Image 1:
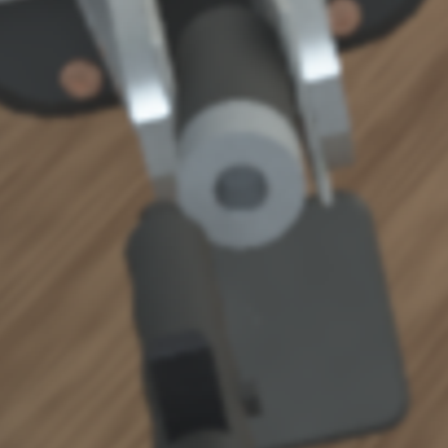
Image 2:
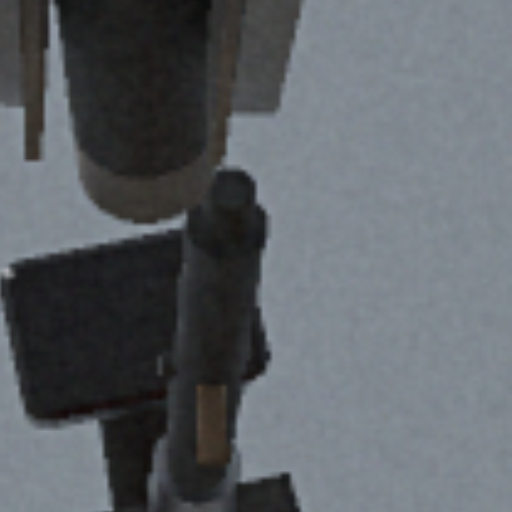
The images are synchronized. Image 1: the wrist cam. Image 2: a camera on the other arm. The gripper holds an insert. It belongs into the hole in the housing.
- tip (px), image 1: (161, 220)
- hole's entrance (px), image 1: (241, 189)
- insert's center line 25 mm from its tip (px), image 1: (192, 389)
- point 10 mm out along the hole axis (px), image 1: (245, 246)
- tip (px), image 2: (232, 187)
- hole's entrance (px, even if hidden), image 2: (147, 165)
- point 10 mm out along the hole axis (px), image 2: (152, 235)
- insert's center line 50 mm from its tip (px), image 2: (195, 477)
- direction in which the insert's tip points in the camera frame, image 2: [0.04, -0.55, -0.83]
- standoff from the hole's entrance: 4.6 mm
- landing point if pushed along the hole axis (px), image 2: (231, 154)
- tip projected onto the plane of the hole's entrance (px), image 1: (161, 195)
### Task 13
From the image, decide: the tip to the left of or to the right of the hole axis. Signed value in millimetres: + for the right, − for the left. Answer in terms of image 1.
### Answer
-6.3
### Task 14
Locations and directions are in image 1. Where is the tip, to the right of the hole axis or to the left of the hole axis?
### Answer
left
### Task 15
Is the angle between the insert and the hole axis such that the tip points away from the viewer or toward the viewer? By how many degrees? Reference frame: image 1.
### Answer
toward, 1°
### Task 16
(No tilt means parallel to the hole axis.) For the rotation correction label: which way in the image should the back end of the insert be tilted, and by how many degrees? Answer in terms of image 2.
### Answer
Right, 5°
